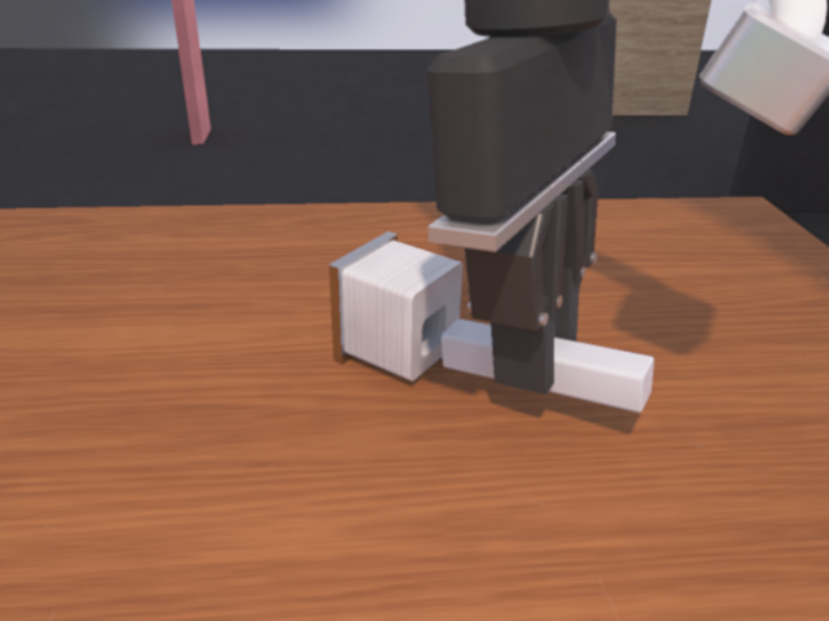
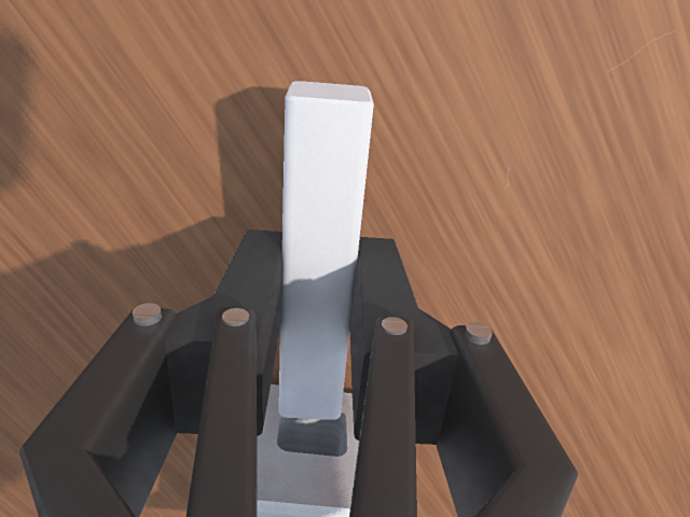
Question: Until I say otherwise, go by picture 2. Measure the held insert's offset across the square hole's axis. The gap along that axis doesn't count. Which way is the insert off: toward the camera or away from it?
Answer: Away from the camera, 4 mm.
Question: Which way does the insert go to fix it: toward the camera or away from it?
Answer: Toward the camera, 4 mm.
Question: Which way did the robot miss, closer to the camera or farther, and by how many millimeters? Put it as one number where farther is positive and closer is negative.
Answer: +4 mm
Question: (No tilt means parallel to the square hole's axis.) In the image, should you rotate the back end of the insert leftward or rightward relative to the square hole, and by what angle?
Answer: Rightward, 4°
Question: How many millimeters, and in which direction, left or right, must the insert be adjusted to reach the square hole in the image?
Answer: 2 mm, right
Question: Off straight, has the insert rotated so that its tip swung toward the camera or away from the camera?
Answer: Away from the camera
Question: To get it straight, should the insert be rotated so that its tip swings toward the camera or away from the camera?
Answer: Toward the camera
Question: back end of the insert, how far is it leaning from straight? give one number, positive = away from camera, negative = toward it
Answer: -7°
